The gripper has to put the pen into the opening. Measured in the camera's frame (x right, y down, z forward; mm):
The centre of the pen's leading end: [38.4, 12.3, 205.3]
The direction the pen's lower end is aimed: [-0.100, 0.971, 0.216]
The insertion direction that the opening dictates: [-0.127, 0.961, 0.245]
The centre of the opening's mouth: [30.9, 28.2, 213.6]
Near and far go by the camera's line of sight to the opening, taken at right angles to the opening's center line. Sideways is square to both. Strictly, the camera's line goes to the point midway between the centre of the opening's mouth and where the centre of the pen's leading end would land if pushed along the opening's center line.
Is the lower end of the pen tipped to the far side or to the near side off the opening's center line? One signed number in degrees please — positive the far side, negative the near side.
-1
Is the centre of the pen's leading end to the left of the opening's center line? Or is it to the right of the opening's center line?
right
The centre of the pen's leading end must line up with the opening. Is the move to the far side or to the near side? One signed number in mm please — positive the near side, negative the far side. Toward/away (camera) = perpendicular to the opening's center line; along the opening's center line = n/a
-3
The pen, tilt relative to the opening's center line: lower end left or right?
right
